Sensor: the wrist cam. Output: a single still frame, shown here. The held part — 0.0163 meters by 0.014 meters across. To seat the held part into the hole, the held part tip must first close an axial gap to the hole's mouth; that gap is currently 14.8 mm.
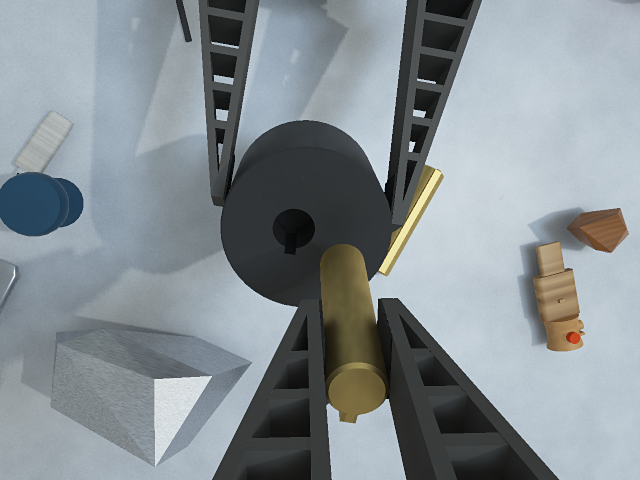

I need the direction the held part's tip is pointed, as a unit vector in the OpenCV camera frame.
[-0.01, -0.40, 0.92]
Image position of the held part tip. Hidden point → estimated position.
[342, 262]
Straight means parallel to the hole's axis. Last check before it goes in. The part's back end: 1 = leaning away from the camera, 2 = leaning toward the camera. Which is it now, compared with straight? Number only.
1
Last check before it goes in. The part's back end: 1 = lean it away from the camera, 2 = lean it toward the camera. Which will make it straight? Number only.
2
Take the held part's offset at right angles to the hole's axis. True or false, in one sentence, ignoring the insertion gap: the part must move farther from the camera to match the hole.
False, it must not move farther from the camera.
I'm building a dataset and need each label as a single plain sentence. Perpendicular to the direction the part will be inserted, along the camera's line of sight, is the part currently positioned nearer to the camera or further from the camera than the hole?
It is positioned further from the camera.
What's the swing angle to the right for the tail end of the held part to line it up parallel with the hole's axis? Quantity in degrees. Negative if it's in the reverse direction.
1.2
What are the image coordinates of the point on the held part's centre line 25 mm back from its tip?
[346, 302]
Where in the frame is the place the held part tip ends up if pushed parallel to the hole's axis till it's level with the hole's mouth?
[339, 245]
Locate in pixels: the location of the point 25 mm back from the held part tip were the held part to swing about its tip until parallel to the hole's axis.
[348, 299]
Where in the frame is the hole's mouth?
[293, 228]
